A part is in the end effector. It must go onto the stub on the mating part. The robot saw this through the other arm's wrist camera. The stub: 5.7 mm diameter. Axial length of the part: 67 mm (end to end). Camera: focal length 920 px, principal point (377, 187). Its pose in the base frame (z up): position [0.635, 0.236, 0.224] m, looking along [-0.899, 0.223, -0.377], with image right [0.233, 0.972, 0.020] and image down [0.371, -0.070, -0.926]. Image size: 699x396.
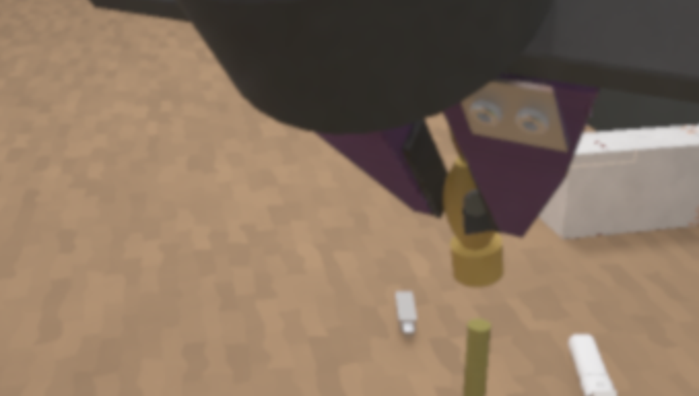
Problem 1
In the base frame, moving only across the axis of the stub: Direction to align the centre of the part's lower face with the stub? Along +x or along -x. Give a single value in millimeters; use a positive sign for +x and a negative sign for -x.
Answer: 0.9

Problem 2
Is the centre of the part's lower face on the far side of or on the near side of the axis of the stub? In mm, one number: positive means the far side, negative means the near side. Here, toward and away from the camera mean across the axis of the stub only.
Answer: 0.6

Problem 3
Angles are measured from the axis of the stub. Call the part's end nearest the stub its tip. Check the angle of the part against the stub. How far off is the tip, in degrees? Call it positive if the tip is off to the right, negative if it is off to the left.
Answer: +7°

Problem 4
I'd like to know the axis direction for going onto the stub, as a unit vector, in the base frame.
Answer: [0.00, 0.00, -1.00]

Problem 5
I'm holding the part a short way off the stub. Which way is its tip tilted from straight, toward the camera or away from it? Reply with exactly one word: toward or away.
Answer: away

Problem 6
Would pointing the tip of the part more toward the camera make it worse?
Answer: No

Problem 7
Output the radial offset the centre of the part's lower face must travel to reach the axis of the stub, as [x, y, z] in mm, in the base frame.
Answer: [0.9, 0.8, 0.0]
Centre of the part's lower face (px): (478, 273)
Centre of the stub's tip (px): (479, 324)
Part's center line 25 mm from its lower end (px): (471, 180)
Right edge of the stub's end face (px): (491, 325)
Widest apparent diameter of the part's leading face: 51 px
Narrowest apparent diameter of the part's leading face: 29 px
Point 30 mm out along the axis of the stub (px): (487, 209)
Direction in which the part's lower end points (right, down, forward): [0.12, 0.87, 0.48]
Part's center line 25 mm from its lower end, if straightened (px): (485, 174)
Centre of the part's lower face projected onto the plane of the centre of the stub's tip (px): (475, 323)
